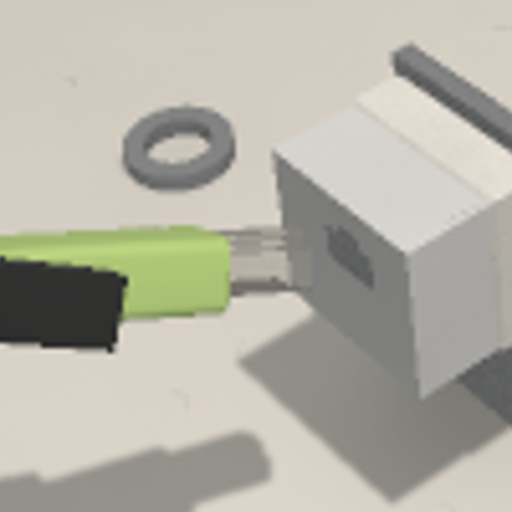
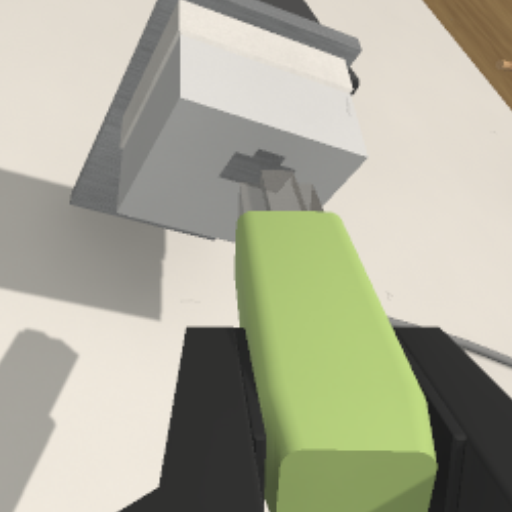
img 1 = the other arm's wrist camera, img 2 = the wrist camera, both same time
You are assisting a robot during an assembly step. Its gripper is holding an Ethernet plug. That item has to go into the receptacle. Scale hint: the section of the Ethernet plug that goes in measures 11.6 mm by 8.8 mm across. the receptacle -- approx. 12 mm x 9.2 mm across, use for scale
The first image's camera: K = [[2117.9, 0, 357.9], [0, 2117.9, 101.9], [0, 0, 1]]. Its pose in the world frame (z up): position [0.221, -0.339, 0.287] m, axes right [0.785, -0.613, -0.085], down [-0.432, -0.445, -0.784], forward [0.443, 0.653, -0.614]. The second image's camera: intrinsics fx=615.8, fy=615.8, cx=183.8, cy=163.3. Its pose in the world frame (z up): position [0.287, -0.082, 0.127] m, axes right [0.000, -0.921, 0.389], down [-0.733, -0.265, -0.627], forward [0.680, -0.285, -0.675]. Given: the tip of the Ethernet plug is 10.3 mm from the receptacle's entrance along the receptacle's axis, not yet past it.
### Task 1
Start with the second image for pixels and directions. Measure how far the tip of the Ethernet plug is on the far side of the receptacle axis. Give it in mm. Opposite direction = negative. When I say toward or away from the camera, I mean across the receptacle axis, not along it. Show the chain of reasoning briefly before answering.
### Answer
The second image: leading end at [274, 201], receptacle at [257, 173]
The first image: leading end at [294, 263], receptacle at [350, 257]
Let g be the gap along the axis, d the offset away from the second image's camera, and s the offset to the right in the second image
s ≈ 2.4 mm
In the second image it looks 4.7 mm out along the axis: 0.75 g + 0.66 d - 0.01 s = 4.7
In the first image it looks -3.7 mm across the axis (down is positive): 0.97 d + 0.25 s = -3.7
Solving: g = 10.2 mm, d = -4.4 mm
=> -4.4
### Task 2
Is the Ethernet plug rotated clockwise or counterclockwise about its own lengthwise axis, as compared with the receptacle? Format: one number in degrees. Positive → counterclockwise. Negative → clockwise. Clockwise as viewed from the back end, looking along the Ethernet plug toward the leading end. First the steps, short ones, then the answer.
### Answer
Across its leading end, its midline runs from [238, 200] to [310, 201]
Matched to the receptacle, that would run from [242, 188] to [306, 213]
So it's rolled about 23° counterclockwise
=> 23
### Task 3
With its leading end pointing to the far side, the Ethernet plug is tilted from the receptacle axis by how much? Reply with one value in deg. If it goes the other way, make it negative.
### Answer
25
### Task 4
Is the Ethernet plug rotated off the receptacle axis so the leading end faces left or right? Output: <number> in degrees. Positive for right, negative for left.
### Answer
-3
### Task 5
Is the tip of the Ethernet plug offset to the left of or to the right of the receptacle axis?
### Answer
right
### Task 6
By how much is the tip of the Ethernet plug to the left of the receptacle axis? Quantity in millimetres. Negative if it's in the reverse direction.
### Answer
-2.4
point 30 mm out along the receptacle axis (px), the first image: [198, 347]
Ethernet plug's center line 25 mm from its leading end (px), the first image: [152, 272]
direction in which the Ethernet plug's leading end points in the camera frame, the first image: [0.86, -0.02, 0.52]
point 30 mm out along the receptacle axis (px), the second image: [273, 326]
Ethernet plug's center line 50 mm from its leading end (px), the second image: [341, 452]
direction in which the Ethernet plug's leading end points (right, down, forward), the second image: [0.02, -0.38, 0.92]
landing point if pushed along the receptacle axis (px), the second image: [268, 155]
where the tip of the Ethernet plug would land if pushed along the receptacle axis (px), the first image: [345, 233]
